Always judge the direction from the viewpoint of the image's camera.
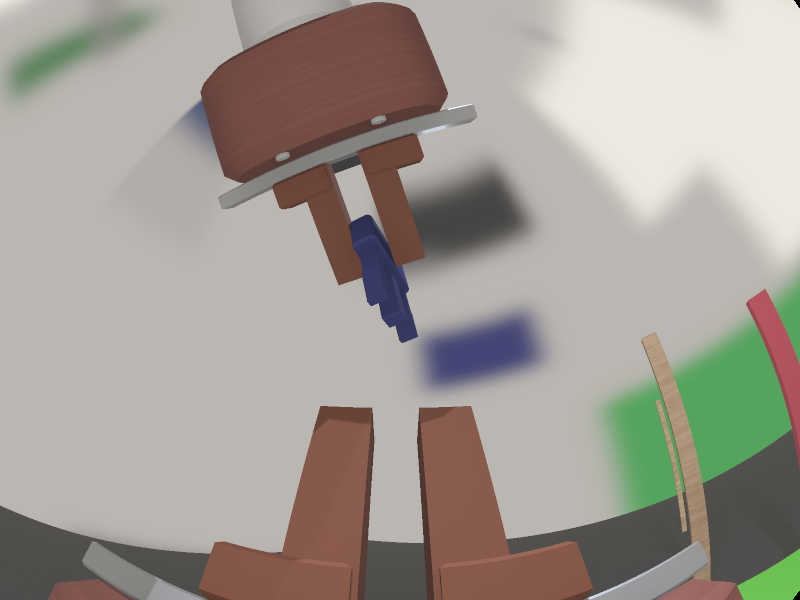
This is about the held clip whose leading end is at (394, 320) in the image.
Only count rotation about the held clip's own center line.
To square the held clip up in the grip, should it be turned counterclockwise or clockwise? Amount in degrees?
Clockwise, 8°
